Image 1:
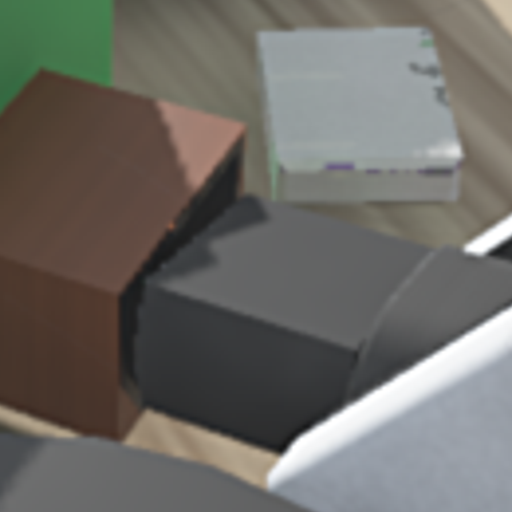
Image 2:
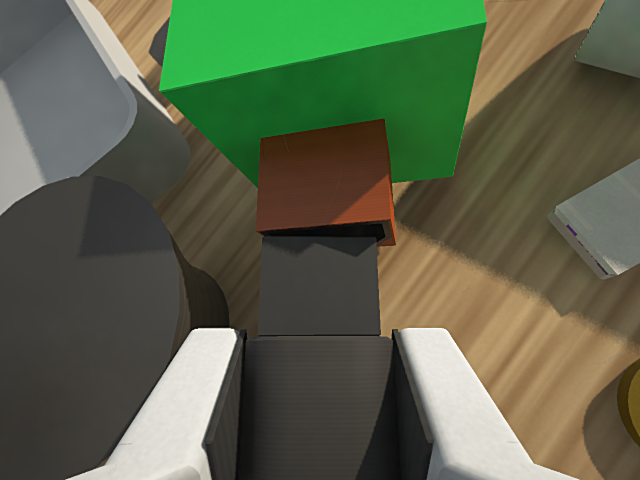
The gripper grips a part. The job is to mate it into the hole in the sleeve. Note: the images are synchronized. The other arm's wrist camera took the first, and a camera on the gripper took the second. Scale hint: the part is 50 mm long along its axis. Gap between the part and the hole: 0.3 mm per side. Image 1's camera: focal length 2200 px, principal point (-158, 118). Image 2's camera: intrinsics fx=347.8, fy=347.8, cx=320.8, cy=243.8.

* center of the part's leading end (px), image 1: (186, 304)
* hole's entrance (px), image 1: (183, 284)
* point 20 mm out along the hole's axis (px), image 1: (422, 360)
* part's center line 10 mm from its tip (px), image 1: (304, 342)
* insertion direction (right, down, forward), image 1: [-0.85, -0.26, 0.46]
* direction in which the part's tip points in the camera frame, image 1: [-0.85, -0.26, 0.46]
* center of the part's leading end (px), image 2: (319, 245)
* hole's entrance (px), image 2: (330, 238)
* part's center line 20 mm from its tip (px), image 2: (319, 354)
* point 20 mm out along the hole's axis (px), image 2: (332, 346)
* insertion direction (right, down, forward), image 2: [0.00, -0.96, 0.28]
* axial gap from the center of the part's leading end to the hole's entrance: 1.3 mm
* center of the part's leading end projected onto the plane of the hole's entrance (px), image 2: (319, 239)
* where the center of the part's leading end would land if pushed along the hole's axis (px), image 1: (171, 299)

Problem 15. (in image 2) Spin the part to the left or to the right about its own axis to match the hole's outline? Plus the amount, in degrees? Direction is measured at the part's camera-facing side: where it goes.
14.9° left

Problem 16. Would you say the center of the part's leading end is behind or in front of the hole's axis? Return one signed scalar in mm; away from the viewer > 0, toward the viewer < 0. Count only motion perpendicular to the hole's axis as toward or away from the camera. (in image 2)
0.4

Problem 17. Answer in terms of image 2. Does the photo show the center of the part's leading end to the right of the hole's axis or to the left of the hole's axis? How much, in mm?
2.2 mm left

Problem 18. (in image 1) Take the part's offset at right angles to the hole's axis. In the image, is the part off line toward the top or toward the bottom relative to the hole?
Toward the bottom
